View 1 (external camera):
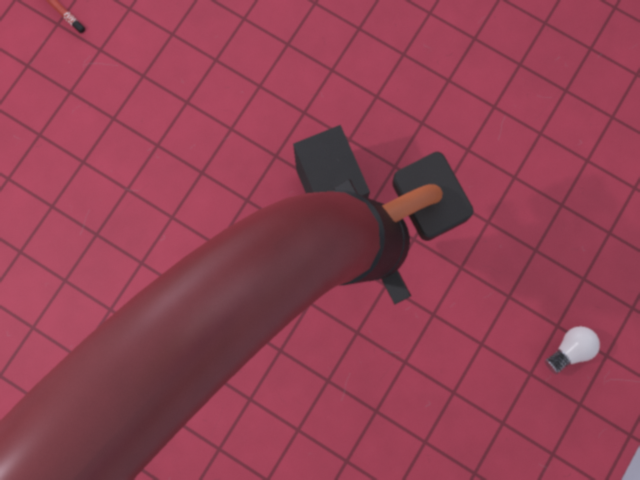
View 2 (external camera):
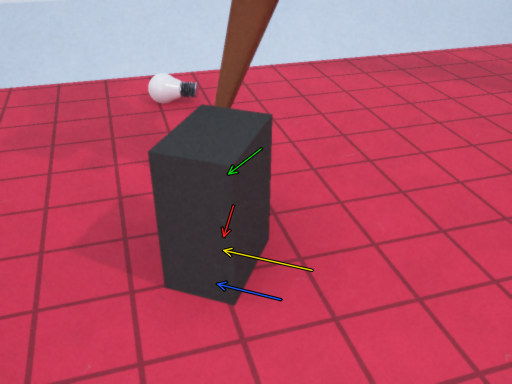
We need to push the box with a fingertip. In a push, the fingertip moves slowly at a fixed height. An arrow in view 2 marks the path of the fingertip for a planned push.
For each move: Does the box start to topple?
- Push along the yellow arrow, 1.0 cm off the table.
No.
